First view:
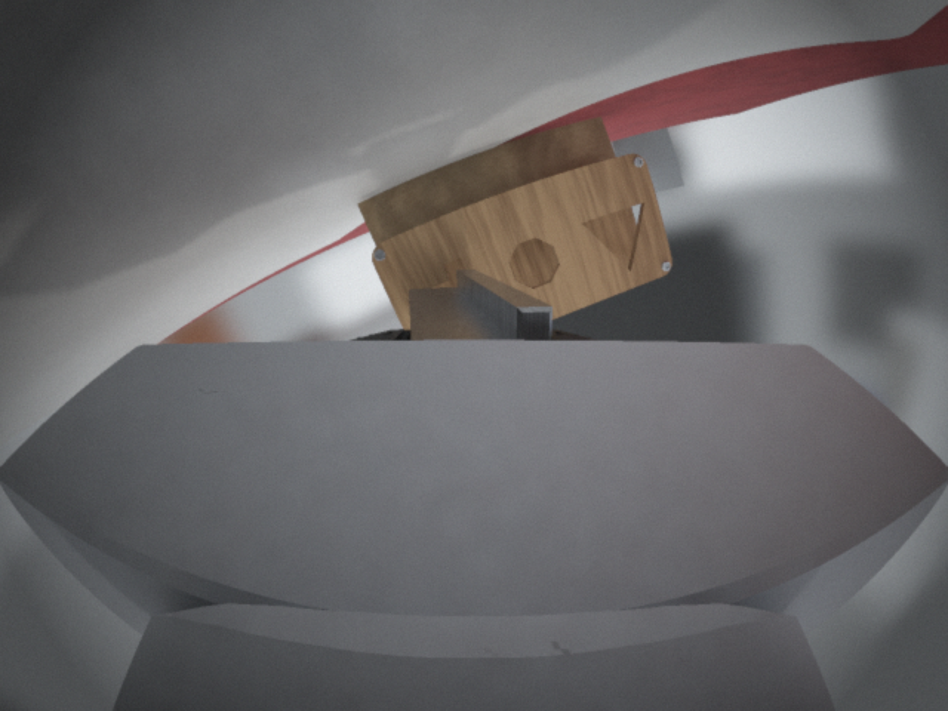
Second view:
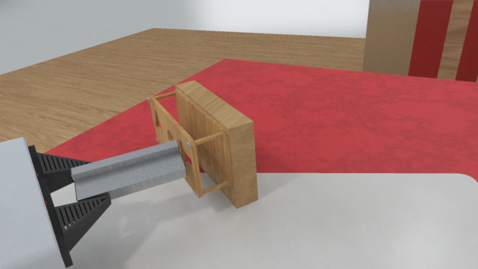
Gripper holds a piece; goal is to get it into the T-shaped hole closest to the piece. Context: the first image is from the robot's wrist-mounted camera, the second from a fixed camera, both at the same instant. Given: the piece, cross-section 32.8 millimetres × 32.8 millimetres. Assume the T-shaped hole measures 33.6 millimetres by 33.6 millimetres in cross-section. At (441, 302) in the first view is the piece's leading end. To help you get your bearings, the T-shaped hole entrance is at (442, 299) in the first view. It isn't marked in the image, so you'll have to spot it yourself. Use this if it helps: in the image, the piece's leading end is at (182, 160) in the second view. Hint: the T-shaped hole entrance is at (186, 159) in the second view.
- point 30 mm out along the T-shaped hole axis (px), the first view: (442, 315)
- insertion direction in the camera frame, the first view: [-0.08, -0.37, 0.92]
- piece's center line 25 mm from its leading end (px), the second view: (159, 167)
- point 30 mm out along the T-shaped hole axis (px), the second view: (159, 168)
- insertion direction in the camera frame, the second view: [0.88, -0.29, 0.39]
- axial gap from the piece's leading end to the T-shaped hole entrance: 0.47 cm
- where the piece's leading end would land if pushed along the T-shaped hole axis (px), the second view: (186, 159)
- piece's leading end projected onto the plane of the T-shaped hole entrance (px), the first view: (441, 300)
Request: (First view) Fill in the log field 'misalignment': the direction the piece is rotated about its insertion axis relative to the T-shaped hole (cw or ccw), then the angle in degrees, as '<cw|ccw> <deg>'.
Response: cw 21
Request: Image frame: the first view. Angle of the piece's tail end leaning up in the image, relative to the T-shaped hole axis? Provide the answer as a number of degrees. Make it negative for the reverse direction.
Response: 4
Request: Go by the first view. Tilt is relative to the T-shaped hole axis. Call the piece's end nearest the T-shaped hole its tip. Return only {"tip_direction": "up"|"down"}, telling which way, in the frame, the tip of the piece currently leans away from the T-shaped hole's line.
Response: {"tip_direction": "down"}
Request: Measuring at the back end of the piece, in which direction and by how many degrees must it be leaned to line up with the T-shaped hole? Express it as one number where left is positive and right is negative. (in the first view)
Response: +6°
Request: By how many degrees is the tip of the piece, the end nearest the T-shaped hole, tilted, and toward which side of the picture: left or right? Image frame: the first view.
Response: 6° to the left
